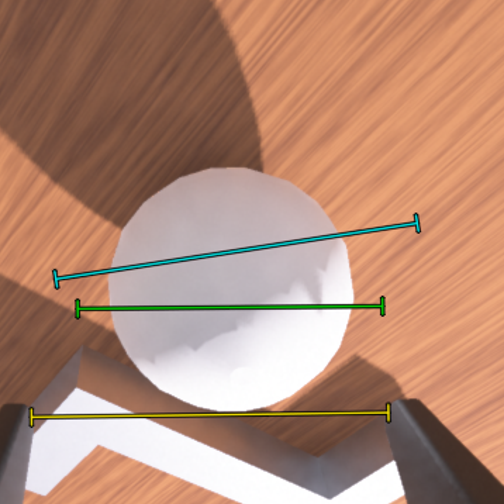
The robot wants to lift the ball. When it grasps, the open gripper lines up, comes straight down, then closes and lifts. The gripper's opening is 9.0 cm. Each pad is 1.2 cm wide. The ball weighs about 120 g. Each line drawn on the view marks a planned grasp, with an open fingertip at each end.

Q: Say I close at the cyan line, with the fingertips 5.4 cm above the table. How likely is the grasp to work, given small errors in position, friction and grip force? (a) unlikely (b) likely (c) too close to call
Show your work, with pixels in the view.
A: Open fingertips: [55, 279] and [417, 223]
Way in: clear.
The fingers overlap it by 1.1 cm from their tips.
They meet a corner or a slope.
That's too steep for friction to hold.
Answer: a
